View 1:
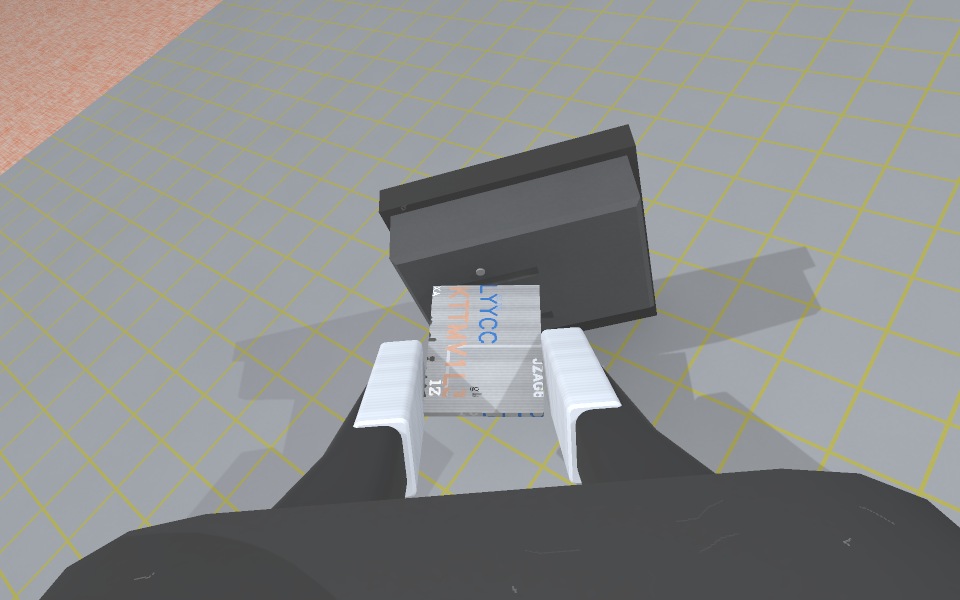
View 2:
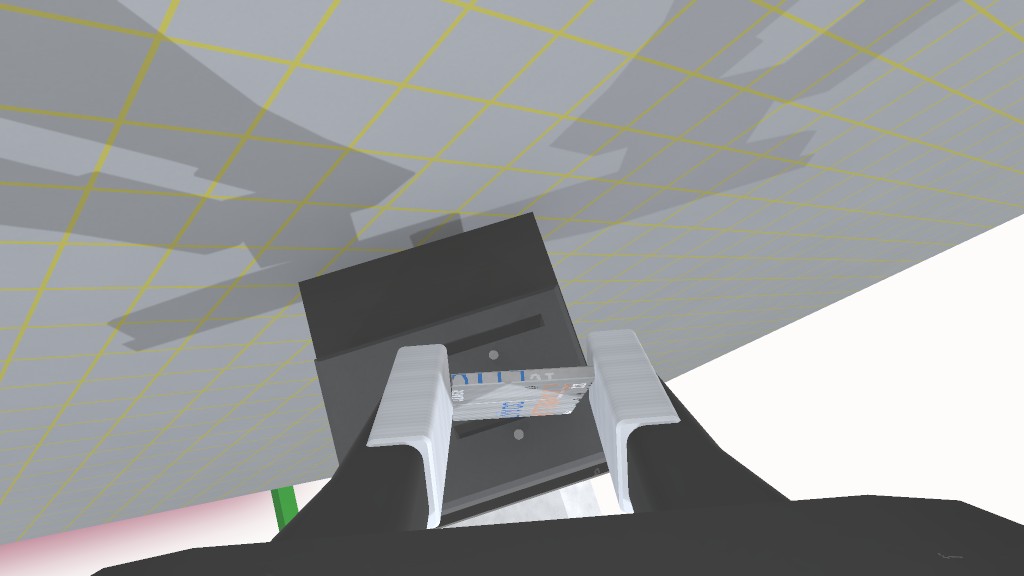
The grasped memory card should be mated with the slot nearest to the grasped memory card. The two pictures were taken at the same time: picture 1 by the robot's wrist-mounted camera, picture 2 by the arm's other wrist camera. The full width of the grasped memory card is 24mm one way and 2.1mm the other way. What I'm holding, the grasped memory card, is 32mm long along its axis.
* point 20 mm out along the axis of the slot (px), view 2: x=509, y=397
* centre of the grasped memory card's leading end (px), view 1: x=486, y=287
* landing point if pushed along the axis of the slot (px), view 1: x=485, y=283
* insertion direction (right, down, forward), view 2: [0.02, 0.31, 0.95]
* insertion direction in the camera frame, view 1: [-0.06, -0.77, 0.63]
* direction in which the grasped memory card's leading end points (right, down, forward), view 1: [0.03, -0.79, 0.61]
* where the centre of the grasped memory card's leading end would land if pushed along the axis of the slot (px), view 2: x=511, y=413
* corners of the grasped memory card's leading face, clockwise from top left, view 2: x=452, y=411, x=569, y=403, x=570, y=413, x=453, y=421
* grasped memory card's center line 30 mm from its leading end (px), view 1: x=483, y=405
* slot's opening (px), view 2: x=512, y=414
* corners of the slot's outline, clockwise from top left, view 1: x=432, y=291, x=536, y=266, x=539, y=274, x=436, y=298
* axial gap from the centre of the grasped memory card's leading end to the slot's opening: 1 mm
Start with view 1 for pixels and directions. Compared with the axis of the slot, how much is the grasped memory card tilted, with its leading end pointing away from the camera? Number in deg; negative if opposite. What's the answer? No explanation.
-1
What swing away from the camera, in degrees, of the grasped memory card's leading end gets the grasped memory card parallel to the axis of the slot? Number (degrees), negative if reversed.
1
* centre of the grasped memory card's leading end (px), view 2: x=511, y=412
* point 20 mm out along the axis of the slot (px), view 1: x=492, y=355
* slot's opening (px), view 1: x=485, y=282
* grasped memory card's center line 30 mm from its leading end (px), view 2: x=523, y=378
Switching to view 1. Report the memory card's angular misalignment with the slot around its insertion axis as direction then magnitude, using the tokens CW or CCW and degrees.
CW 13
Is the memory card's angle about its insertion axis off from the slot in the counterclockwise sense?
No.
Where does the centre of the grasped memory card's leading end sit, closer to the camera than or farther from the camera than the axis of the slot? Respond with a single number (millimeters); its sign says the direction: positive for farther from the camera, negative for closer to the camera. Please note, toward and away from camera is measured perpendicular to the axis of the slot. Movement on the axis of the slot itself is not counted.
0
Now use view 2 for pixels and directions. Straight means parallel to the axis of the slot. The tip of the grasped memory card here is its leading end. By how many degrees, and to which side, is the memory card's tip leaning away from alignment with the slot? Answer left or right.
5 degrees, left
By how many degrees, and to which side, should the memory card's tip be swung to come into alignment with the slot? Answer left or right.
5 degrees, right
